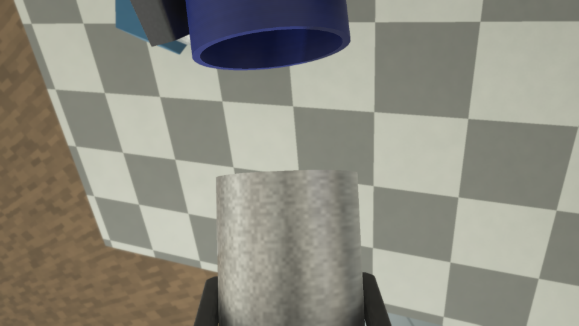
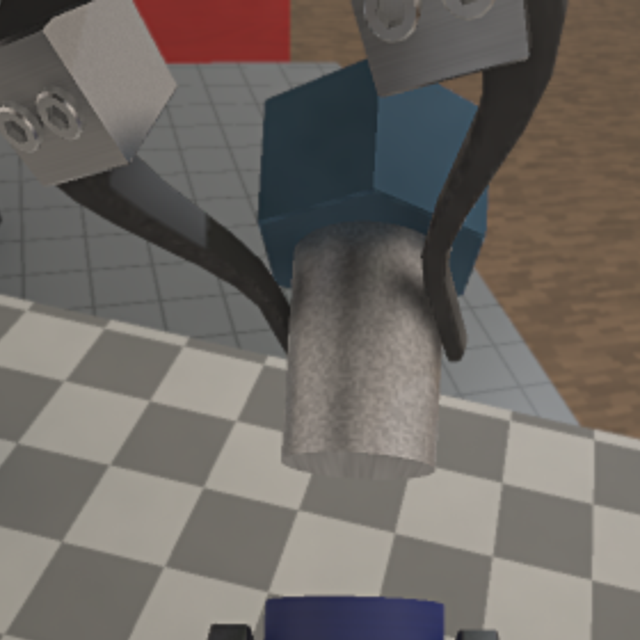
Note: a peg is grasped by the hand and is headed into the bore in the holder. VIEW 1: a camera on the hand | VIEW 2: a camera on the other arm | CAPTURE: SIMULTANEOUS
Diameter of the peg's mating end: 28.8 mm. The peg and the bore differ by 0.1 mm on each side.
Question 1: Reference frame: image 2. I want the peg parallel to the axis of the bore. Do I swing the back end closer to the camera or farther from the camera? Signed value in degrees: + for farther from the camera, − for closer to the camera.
7
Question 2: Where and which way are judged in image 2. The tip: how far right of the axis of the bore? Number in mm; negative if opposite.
-0.1
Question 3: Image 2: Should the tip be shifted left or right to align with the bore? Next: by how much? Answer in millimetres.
Right, 0.1 mm
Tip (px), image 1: [286, 175]
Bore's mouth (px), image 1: [271, 51]
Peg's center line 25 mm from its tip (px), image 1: [291, 300]
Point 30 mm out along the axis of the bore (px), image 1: [288, 197]
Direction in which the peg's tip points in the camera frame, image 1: [-0.03, -1.00, 0.09]
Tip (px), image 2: [358, 467]
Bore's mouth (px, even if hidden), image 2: [355, 603]
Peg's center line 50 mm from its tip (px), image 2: [373, 204]
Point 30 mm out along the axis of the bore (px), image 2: [359, 444]
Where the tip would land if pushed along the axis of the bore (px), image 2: [354, 603]
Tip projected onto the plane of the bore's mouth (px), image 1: [272, 51]
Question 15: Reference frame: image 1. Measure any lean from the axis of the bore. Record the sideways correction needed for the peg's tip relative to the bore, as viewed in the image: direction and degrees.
Left, 5°
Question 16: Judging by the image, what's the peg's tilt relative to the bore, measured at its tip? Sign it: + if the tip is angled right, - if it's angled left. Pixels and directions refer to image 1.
5°
